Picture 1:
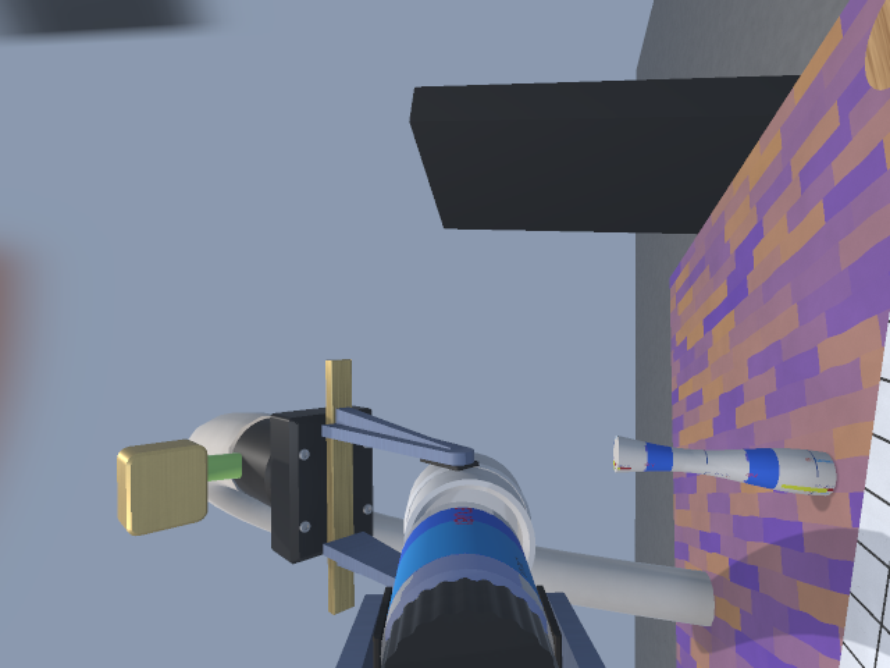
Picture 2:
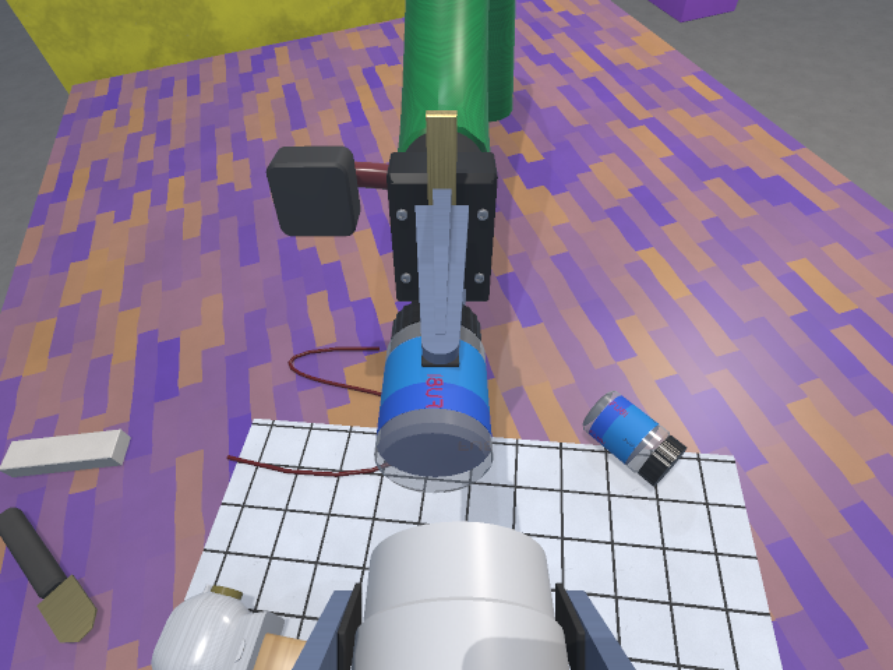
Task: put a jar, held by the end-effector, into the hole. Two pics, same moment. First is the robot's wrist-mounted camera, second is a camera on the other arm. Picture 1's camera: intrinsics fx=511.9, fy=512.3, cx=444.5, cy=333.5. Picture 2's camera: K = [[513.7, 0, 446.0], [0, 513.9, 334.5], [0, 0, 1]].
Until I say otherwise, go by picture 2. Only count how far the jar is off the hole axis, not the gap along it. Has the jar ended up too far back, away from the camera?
No
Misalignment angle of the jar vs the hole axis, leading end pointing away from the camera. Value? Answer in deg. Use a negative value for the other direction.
0
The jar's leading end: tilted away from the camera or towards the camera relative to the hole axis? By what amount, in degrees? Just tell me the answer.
0°
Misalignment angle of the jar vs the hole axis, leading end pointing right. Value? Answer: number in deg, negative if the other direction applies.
0
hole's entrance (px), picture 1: (469, 545)
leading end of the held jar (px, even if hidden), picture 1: (461, 560)
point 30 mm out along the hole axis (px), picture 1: (473, 588)
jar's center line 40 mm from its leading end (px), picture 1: (466, 642)
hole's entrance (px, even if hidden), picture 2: (458, 564)
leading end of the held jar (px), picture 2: (433, 465)
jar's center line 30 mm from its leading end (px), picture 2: (435, 388)
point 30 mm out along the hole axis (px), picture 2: (456, 463)
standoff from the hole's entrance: 27 mm
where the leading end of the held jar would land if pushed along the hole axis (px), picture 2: (431, 558)
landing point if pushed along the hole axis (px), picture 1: (459, 525)
